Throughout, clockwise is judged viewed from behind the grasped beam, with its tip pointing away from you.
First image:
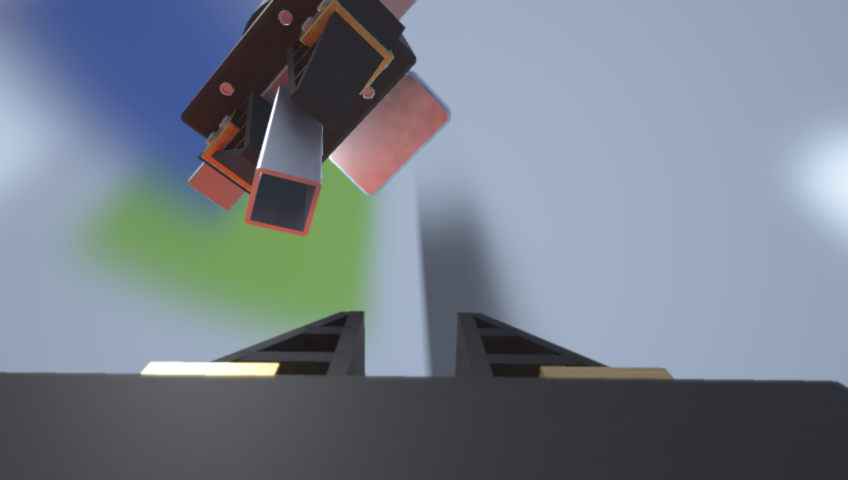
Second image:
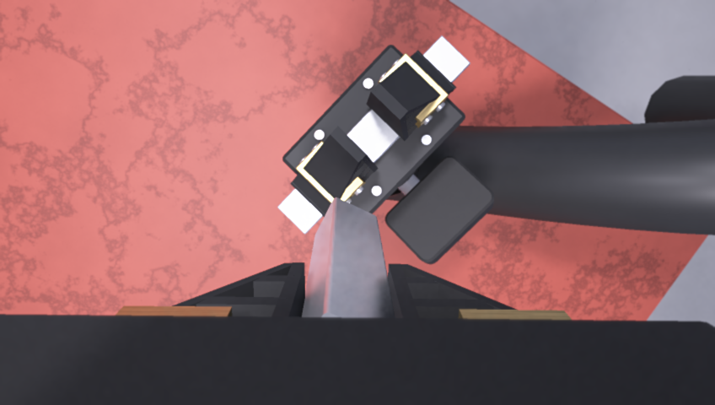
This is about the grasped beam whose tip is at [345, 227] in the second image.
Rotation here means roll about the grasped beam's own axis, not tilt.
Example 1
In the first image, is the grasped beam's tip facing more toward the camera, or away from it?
toward
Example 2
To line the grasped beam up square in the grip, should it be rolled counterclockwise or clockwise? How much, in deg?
counterclockwise, 25.4°
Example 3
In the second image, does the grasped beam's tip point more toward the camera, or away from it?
away
